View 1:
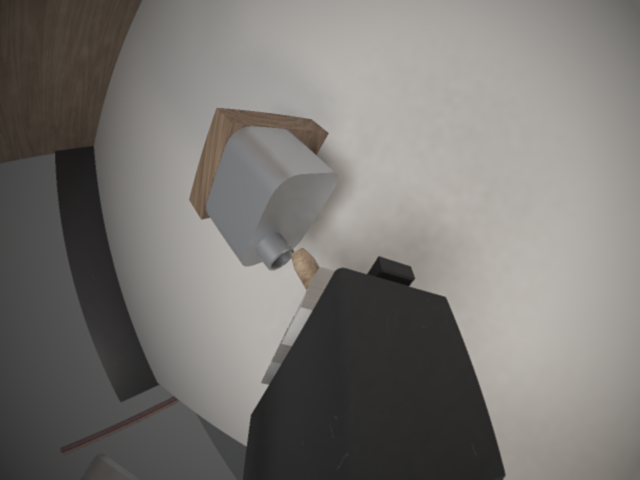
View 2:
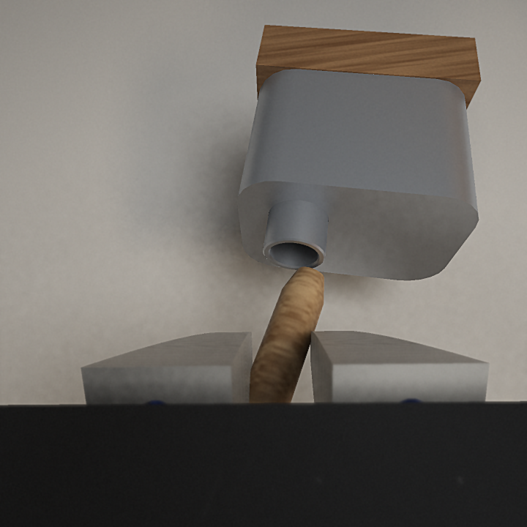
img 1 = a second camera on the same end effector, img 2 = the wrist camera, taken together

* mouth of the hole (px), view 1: (281, 260)
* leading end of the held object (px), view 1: (297, 251)
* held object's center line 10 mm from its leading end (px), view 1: (307, 269)
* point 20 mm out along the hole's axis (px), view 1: (306, 291)
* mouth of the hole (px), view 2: (293, 256)
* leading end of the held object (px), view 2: (310, 274)
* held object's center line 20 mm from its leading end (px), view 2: (285, 343)
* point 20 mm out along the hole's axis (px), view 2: (284, 331)
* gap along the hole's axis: 1.0 mm
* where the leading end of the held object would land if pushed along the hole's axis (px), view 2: (310, 271)
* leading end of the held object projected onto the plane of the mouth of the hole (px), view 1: (296, 250)
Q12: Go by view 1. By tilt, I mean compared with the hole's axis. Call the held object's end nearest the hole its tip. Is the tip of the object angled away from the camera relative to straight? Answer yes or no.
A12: no
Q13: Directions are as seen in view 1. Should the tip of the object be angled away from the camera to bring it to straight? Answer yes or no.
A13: yes
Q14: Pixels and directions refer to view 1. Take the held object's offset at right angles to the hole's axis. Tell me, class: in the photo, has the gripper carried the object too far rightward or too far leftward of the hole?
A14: It has carried it too far rightward.
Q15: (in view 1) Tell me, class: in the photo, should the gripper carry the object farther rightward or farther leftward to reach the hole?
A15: It should carry it farther leftward.
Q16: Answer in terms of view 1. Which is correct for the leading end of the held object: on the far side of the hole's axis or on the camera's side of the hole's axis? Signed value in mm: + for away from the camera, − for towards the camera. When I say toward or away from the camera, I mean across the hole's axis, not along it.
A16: 1.9
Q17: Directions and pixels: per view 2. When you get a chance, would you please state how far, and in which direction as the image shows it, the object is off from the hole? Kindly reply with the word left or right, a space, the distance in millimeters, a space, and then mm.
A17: right 4.8 mm
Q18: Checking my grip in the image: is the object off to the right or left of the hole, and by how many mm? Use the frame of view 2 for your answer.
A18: Right, 4.8 mm
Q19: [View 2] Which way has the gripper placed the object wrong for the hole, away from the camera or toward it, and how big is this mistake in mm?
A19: Away from the camera, 7.4 mm.
